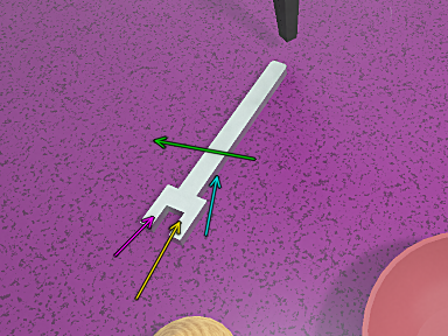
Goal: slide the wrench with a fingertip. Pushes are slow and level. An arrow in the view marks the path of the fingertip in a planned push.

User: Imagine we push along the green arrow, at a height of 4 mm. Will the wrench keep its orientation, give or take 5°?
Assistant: No
